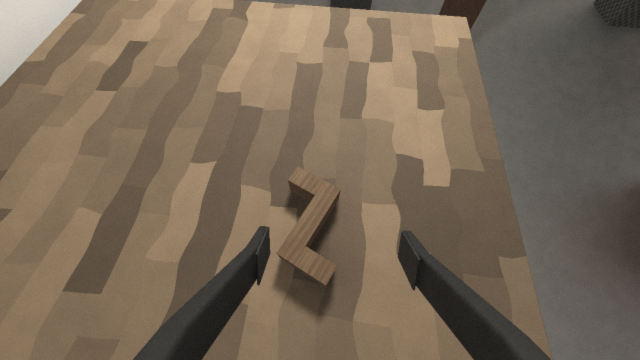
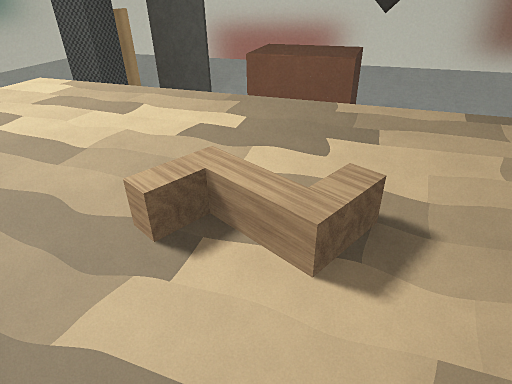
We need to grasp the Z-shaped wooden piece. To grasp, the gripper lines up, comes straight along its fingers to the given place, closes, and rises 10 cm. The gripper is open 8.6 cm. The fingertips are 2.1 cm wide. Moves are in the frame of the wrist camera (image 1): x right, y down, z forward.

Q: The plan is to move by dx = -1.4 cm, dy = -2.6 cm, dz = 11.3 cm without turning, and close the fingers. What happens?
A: It's held firmly, and lifts cleanly.

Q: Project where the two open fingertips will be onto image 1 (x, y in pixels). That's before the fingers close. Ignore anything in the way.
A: (278, 192) and (354, 194)

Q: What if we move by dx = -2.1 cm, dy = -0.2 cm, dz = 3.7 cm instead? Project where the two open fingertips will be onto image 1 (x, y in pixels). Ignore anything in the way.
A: (252, 226) and (358, 229)

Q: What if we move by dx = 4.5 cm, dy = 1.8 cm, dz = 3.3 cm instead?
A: (334, 252) and (442, 255)

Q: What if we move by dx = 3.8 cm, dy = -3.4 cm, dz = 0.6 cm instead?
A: (327, 188) and (452, 192)

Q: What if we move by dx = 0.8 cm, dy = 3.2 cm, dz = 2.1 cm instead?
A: (286, 276) and (401, 279)

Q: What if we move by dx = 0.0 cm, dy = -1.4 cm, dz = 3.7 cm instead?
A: (279, 211) and (384, 214)

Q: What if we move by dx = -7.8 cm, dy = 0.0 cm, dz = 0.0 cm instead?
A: (153, 240) and (282, 244)

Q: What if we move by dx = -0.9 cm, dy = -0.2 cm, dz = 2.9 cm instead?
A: (265, 228) and (376, 232)

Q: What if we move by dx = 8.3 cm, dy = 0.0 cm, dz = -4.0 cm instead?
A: (418, 259) and (589, 264)
